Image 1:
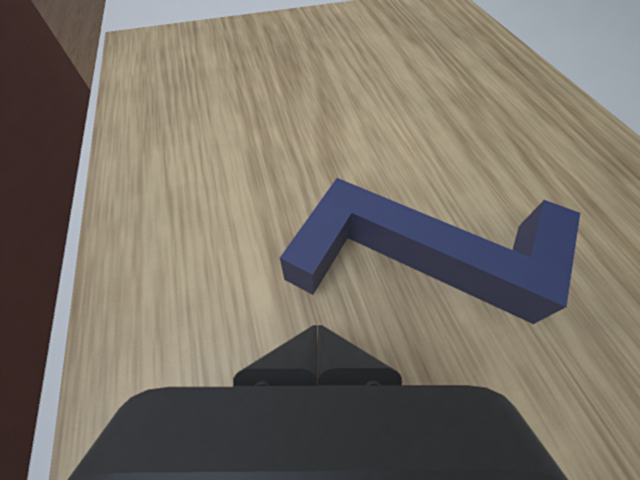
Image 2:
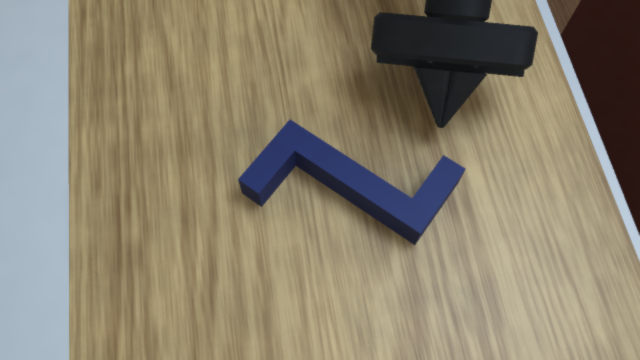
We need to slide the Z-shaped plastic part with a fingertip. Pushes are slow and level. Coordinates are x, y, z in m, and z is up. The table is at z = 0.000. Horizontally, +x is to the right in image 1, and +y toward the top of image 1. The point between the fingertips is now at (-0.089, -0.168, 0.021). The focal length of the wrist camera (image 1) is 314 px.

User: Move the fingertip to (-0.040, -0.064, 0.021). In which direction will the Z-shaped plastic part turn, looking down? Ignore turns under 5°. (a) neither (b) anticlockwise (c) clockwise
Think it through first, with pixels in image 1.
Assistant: The push goes from (317, 334) to (393, 175).
In image 1, it goes mostly up.
The center of mass is at (429, 246). Projected to the push's height, it's at (433, 240).
The push's line passes left of the center of mass.
Pushing up, left of the center of mass, turns it clockwise.
Answer: c

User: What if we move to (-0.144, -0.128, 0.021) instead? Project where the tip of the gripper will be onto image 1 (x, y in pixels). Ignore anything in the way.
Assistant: (216, 261)

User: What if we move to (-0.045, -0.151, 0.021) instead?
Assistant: (405, 301)

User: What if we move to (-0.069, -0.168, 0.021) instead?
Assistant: (358, 334)

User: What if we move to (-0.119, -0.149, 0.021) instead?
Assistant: (258, 297)

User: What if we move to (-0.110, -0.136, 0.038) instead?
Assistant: (275, 259)
